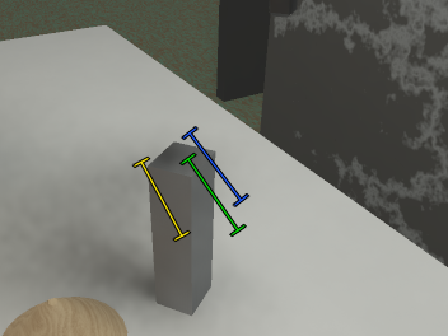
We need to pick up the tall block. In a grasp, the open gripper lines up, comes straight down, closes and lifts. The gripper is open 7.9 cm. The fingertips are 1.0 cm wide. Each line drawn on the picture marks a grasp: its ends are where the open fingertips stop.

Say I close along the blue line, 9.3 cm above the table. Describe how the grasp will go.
A finger catches its edge, and pushes it aside.
